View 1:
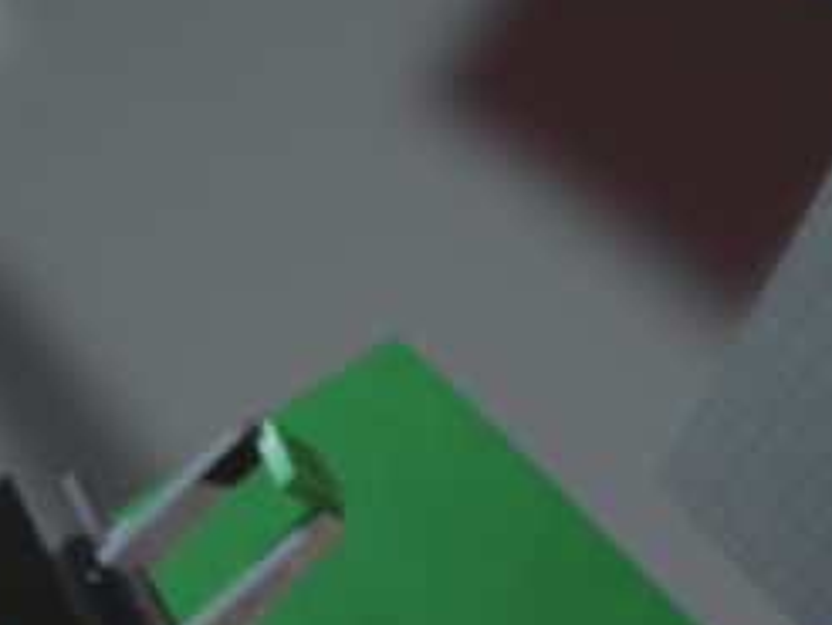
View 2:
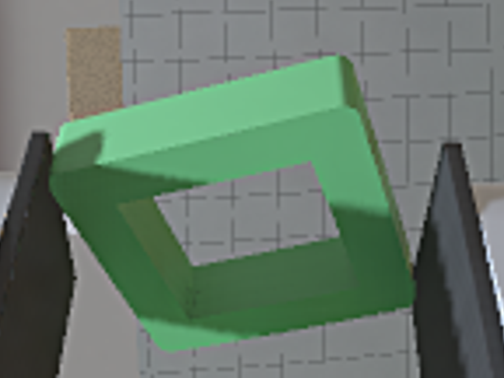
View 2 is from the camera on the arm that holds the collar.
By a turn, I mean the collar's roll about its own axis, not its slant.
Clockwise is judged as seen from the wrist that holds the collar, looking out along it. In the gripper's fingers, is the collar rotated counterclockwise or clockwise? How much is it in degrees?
20° counterclockwise
